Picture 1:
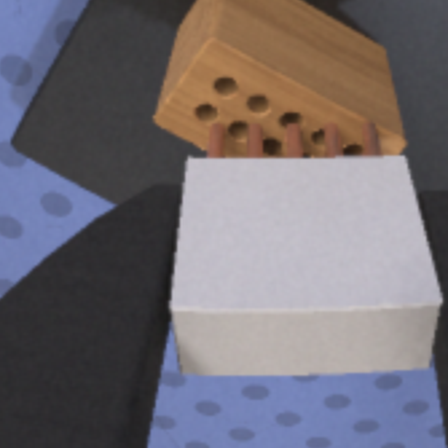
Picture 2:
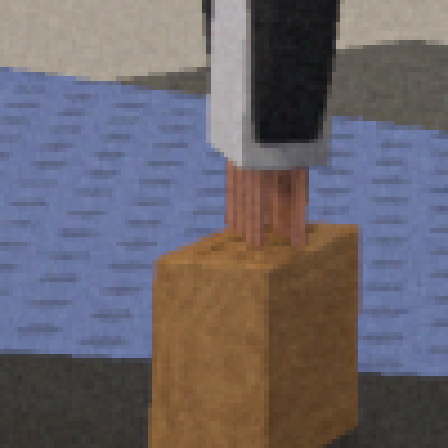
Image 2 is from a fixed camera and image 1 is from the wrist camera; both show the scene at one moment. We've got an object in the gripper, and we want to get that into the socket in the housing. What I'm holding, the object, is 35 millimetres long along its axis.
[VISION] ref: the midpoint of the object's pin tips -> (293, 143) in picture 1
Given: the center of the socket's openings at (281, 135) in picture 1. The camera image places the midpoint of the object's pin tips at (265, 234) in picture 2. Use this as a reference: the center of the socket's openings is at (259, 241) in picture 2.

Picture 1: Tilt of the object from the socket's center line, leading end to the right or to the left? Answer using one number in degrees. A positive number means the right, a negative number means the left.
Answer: -2
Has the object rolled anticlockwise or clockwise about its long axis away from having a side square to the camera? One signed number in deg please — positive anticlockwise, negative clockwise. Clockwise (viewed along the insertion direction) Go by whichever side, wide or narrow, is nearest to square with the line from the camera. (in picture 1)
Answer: -4
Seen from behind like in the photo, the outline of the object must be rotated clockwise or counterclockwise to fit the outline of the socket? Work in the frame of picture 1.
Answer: clockwise
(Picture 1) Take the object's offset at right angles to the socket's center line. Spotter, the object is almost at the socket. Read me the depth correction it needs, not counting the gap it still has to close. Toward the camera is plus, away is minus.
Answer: +1.0 mm
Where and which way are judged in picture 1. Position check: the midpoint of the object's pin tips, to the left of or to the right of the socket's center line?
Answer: right
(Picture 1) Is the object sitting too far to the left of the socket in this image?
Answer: No
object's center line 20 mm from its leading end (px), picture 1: (299, 244)
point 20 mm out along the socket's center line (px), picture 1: (279, 232)
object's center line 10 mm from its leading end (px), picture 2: (267, 158)
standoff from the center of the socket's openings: 0.6 mm
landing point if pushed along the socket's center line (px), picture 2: (265, 238)
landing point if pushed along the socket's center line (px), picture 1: (293, 141)
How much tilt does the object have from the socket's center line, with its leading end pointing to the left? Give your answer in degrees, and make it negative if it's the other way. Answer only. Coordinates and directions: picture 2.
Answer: 1
